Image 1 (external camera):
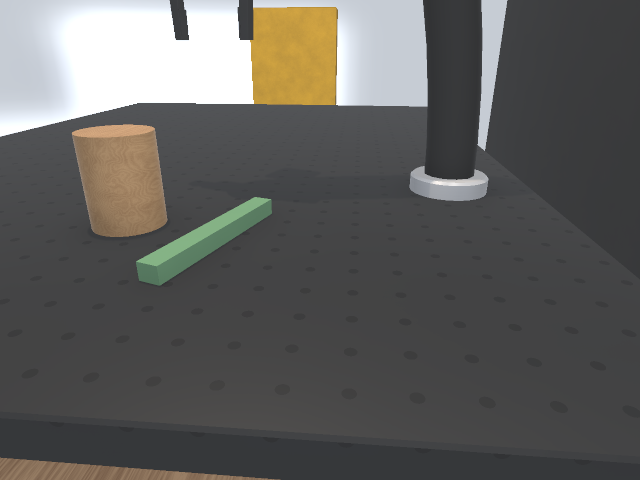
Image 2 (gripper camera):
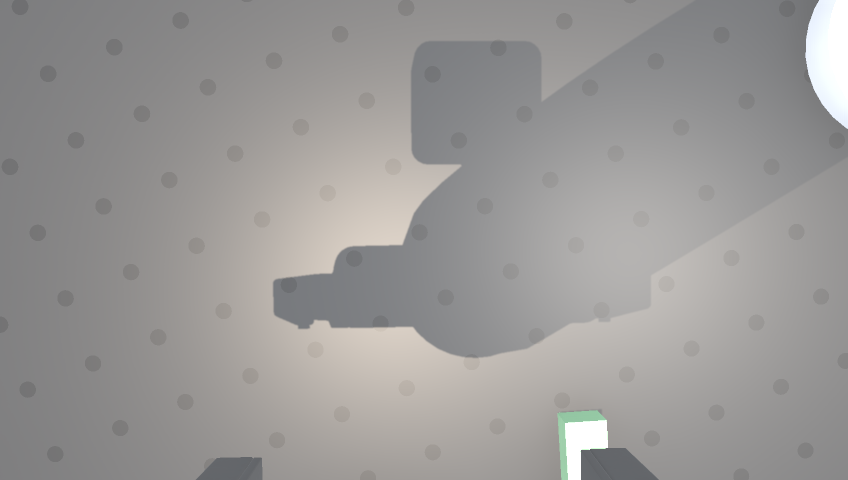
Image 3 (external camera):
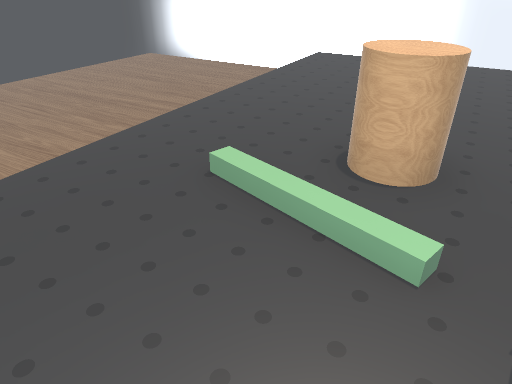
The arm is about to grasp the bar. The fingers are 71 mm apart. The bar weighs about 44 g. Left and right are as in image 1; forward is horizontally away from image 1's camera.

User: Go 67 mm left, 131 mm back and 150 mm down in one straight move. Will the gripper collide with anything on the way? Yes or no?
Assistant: Yes
